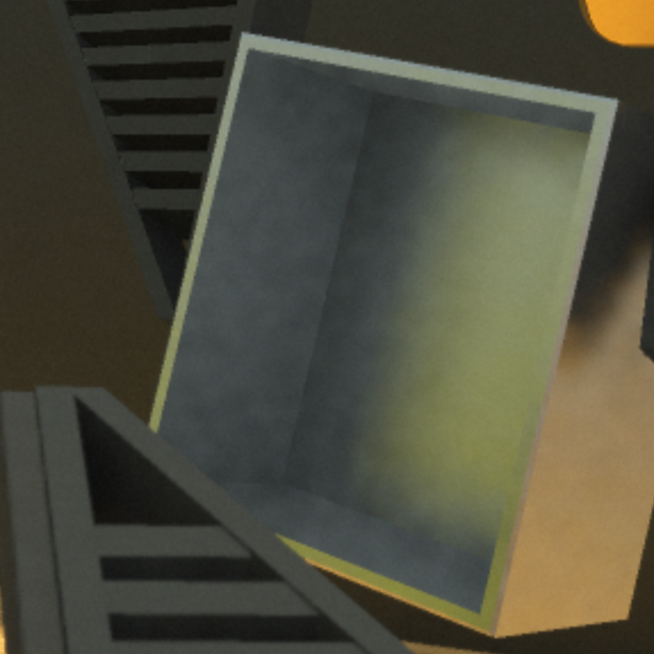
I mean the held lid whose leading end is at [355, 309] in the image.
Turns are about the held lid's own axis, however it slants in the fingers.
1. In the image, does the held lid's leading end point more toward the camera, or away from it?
toward
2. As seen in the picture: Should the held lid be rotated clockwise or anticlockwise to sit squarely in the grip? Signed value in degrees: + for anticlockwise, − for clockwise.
11
